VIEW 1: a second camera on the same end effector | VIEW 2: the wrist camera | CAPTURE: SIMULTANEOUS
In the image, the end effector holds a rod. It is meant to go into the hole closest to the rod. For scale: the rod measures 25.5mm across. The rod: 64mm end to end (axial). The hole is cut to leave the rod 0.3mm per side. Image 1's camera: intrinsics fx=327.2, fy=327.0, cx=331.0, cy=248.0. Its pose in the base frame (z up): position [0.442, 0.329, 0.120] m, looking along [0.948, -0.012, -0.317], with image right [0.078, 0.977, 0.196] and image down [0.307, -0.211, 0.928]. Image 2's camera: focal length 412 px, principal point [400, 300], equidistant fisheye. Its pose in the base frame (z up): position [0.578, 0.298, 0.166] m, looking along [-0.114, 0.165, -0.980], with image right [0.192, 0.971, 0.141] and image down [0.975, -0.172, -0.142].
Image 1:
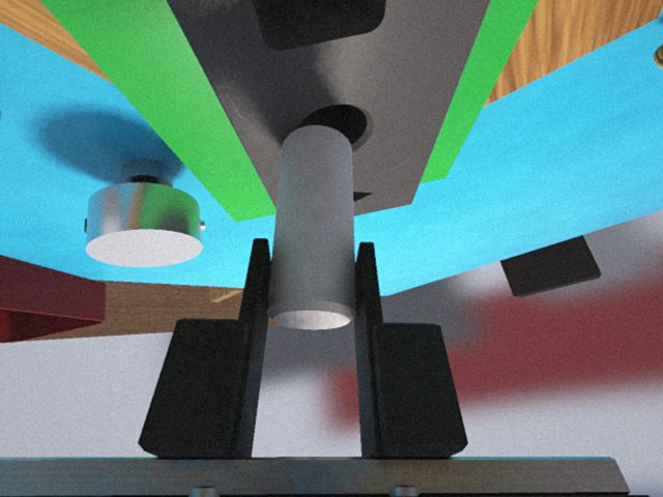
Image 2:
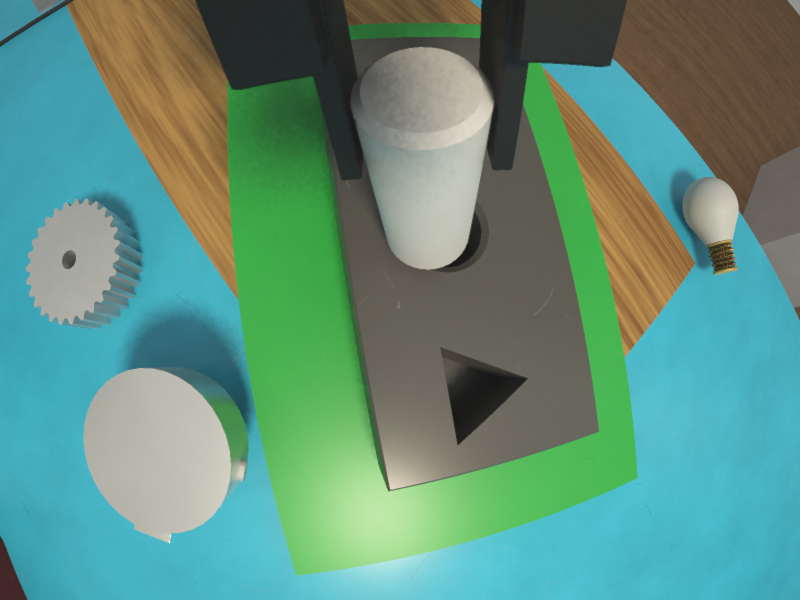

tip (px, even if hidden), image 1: [317, 148]
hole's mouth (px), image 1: [333, 135]
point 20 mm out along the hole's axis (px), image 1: [345, 182]
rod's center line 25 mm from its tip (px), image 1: [315, 205]
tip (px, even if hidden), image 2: [427, 232]
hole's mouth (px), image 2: [445, 226]
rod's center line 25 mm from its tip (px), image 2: [426, 193]
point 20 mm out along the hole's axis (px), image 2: [462, 204]
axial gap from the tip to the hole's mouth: 2.7 mm
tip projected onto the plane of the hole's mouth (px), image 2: [425, 235]
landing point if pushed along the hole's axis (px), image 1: [316, 142]
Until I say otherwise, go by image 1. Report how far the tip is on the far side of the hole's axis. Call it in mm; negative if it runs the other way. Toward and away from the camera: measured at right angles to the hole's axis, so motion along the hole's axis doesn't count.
1.5
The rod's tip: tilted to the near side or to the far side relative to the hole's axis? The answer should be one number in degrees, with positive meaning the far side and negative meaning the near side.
9
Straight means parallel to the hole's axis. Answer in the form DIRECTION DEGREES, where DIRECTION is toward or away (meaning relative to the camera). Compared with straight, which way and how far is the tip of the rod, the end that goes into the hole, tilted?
away 9
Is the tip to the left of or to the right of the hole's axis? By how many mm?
6.9 mm left
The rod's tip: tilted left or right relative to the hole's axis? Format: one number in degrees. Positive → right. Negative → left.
11
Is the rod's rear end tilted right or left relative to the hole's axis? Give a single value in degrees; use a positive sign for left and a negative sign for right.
11
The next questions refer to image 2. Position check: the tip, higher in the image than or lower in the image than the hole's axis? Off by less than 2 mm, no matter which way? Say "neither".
lower
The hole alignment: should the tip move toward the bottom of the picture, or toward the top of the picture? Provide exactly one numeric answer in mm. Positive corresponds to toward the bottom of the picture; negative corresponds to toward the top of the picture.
-3.2
